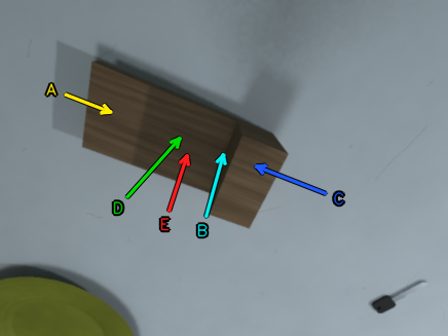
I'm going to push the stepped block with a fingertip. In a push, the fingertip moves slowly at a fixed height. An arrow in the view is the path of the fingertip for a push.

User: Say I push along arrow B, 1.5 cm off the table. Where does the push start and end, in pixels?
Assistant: From (206, 216) to (223, 154)

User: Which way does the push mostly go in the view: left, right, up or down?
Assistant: up

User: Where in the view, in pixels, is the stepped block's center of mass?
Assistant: (200, 152)

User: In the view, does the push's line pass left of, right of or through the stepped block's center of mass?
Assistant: Right of it

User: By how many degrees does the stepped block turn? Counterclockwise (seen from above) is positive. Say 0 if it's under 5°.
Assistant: 25
